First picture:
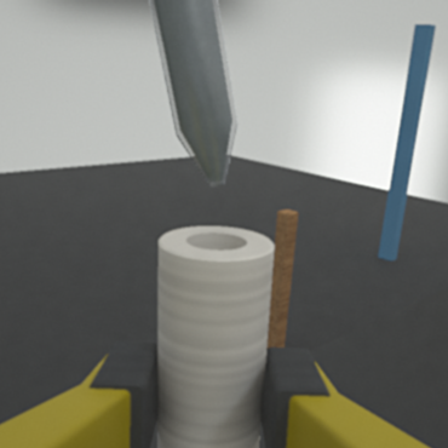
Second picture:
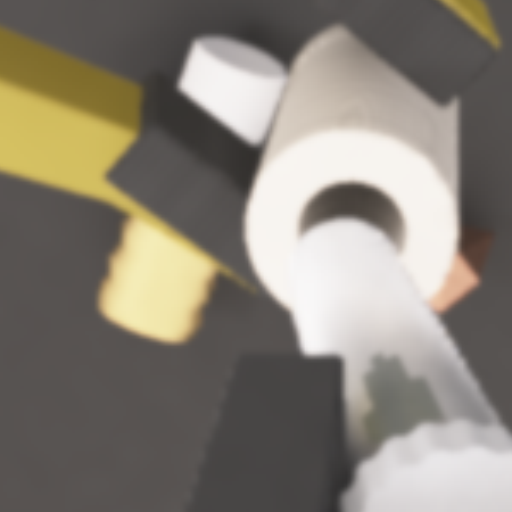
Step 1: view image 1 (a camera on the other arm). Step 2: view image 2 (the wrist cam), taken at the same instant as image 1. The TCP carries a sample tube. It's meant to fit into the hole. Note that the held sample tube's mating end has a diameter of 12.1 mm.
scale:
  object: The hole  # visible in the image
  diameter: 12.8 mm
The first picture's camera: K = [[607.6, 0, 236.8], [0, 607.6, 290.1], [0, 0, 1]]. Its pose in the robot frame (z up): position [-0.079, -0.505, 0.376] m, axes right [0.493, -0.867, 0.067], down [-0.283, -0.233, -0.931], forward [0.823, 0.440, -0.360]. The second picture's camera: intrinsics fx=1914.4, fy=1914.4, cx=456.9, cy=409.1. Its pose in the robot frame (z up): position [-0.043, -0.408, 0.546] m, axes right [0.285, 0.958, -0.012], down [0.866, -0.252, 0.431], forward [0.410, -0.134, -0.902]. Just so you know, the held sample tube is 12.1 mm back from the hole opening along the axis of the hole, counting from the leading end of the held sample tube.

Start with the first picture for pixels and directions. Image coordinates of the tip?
(217, 184)
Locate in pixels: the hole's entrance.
(216, 241)
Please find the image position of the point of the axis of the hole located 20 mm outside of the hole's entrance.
(220, 143)
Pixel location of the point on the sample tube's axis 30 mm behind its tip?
(187, 21)
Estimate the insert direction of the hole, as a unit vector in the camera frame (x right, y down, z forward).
[-0.05, 0.93, 0.36]
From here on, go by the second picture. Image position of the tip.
(336, 258)
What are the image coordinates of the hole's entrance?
(351, 233)
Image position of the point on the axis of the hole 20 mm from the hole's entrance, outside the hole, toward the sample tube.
(342, 297)
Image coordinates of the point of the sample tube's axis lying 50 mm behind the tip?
(382, 367)
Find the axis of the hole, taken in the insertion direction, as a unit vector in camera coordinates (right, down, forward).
[0.00, -0.42, 0.91]
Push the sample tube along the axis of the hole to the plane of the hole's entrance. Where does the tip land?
(342, 221)
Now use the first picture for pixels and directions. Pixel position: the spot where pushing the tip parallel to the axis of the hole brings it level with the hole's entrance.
(214, 243)
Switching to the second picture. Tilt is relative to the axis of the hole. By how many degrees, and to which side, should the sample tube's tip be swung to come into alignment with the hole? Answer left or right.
6 degrees, right
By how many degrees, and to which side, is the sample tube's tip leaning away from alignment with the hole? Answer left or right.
6 degrees, left
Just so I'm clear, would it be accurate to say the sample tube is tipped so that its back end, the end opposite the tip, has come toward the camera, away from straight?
Yes
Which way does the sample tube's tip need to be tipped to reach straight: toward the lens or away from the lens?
Toward the lens, by 11°.
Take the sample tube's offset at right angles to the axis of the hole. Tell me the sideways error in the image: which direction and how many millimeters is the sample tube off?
Left, 1 mm
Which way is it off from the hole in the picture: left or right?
Left
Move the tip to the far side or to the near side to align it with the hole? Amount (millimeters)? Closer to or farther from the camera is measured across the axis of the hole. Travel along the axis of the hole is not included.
Far side, 1 mm
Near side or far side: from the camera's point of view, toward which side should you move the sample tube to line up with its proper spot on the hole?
Far side
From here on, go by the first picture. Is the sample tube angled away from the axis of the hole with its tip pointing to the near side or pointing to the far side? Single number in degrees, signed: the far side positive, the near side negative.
1
